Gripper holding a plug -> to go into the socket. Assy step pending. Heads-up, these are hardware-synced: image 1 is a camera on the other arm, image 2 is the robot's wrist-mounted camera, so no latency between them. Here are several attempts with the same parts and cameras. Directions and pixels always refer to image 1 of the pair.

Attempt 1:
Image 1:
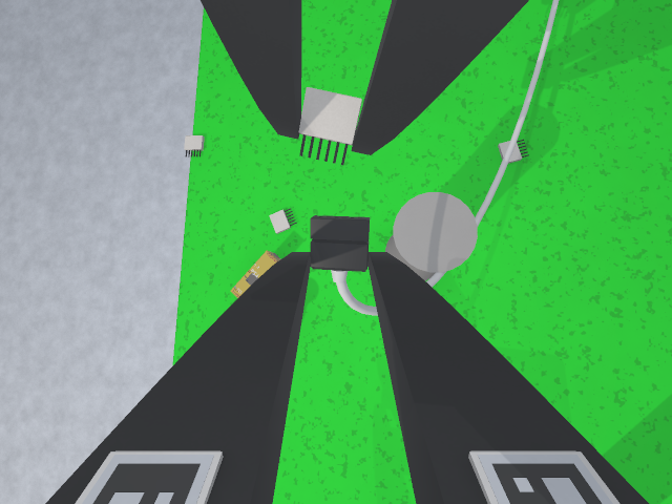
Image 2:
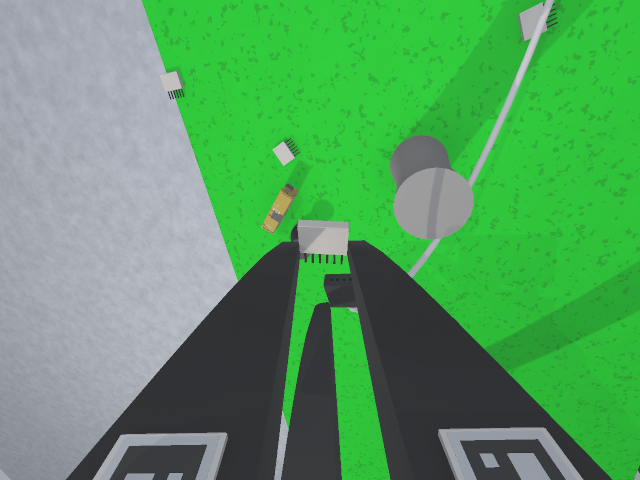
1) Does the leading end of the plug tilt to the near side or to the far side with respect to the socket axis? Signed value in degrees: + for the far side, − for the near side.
0
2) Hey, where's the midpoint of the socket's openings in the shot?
(340, 217)

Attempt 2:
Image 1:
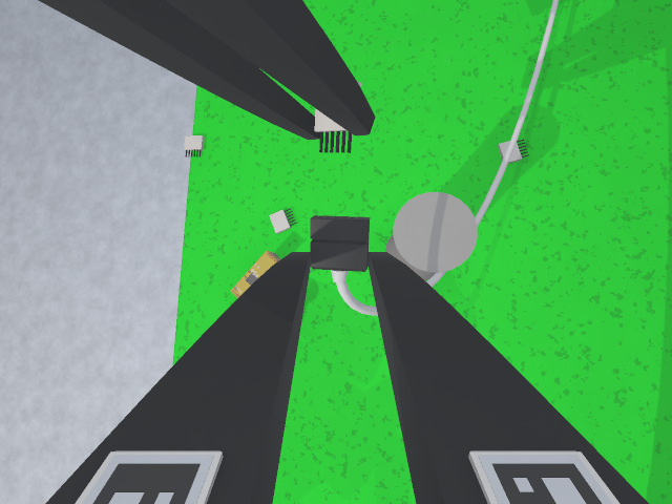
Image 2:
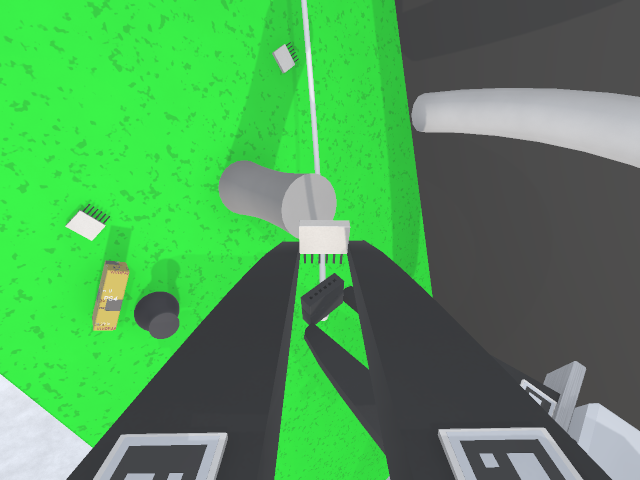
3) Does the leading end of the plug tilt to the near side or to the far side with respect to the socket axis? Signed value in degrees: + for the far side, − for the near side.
1
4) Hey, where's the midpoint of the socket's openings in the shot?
(340, 217)

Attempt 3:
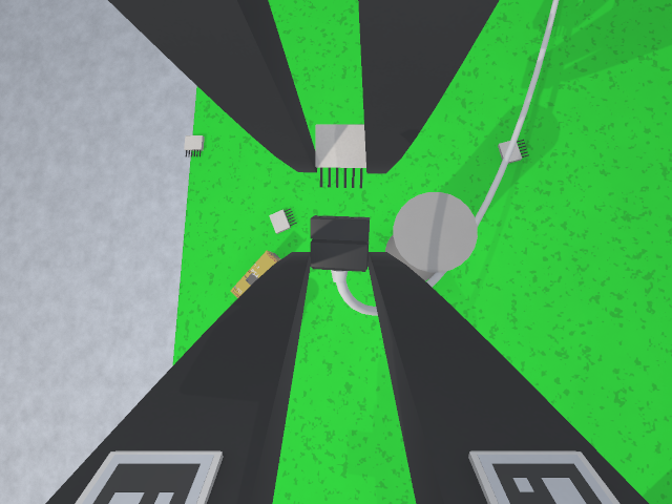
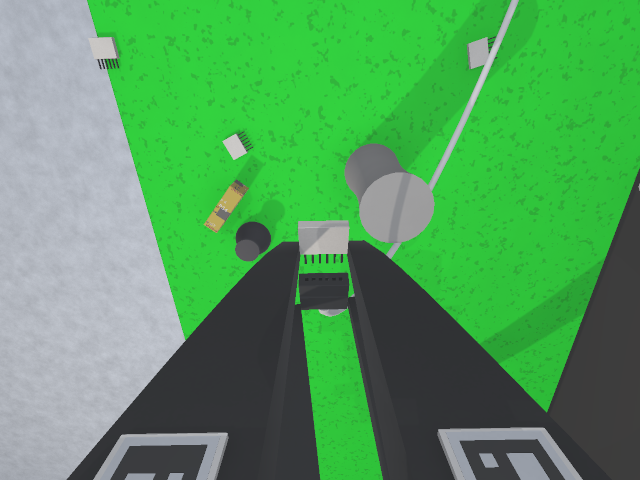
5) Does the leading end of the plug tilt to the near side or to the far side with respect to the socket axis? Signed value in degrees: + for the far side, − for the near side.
0
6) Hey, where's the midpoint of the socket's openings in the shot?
(340, 217)
